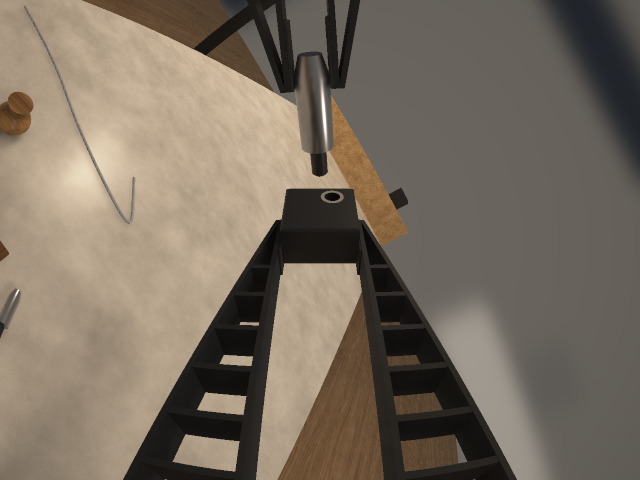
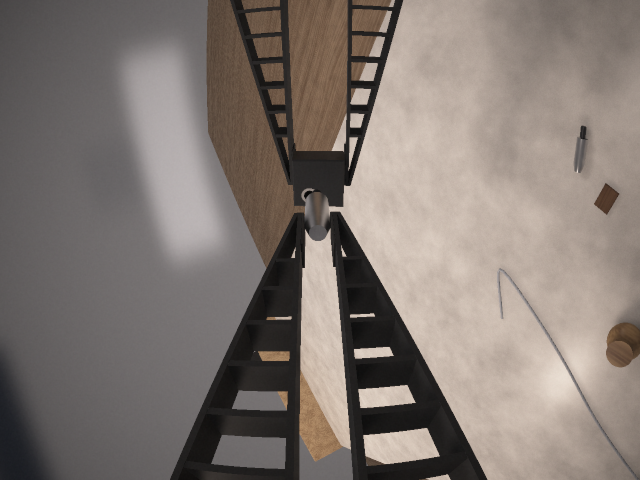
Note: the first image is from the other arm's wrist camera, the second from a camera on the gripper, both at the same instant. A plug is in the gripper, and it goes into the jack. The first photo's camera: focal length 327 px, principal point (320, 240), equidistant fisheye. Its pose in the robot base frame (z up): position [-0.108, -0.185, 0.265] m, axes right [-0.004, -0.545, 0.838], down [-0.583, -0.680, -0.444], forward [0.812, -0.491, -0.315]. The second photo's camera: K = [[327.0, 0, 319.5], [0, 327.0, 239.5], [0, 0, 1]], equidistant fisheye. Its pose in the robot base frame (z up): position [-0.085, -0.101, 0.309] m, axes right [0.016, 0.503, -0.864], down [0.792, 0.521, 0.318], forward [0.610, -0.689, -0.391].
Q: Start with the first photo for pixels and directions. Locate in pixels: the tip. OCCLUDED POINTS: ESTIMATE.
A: (320, 173)
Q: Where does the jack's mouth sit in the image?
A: (332, 196)
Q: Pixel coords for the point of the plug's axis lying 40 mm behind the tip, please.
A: (310, 59)
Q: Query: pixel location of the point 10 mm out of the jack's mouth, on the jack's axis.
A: (332, 174)
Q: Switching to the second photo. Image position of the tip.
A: (316, 194)
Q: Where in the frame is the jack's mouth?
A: (309, 195)
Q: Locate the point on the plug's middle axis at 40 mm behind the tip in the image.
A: (317, 231)
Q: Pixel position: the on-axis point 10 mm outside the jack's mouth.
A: (308, 203)
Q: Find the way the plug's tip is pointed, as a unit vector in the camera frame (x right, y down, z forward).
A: [-0.02, -0.48, 0.88]
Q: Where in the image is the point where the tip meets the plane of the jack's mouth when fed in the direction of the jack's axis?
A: (318, 182)
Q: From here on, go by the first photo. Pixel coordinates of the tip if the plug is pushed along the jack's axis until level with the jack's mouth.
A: (320, 208)
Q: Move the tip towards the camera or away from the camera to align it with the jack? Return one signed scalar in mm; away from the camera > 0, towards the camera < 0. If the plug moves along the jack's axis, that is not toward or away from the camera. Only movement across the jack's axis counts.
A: +8
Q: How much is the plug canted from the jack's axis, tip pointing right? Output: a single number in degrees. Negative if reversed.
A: +4
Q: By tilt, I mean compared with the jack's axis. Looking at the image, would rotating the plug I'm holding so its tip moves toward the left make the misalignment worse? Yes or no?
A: No
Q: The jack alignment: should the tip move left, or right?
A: Right
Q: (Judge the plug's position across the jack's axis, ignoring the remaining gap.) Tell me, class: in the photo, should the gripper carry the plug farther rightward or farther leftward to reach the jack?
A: It should carry it farther rightward.
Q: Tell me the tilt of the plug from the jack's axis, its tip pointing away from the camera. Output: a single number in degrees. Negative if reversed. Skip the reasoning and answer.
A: +4
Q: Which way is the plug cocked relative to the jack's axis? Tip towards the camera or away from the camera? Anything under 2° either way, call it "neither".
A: Away
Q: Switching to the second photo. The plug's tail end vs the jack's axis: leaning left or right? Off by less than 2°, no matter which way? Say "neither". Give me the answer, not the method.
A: Right
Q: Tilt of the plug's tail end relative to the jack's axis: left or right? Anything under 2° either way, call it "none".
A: Right
